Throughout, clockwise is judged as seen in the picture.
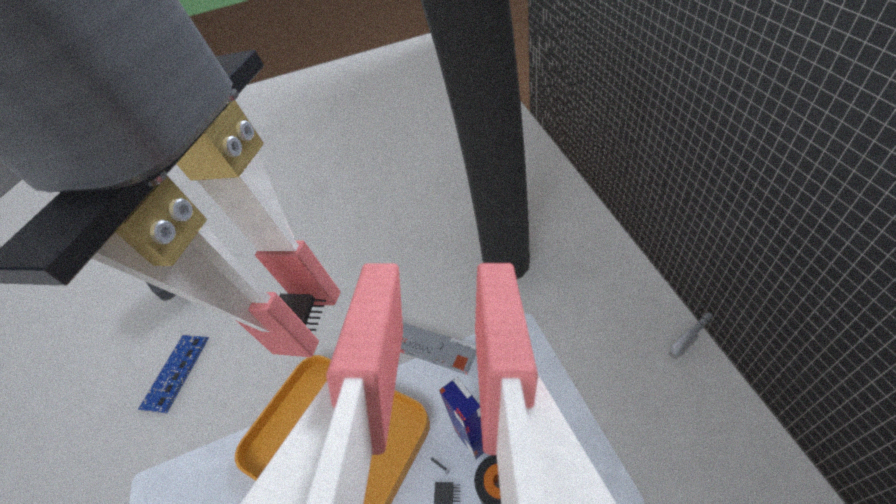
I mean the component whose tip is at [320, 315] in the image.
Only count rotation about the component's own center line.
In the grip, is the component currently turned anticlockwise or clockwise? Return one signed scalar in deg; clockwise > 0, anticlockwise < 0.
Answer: -9
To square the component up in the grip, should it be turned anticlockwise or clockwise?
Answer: Clockwise
